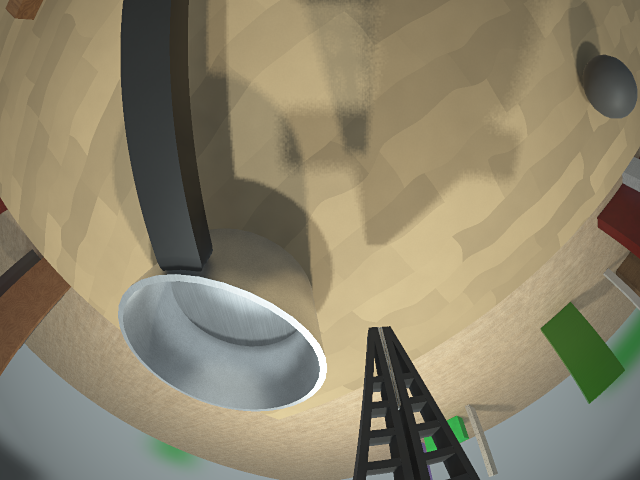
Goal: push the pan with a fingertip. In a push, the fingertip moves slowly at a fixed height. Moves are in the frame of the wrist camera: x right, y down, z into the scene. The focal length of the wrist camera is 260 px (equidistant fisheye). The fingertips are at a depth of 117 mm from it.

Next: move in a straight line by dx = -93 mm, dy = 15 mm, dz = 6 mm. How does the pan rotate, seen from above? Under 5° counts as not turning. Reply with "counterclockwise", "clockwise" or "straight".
straight
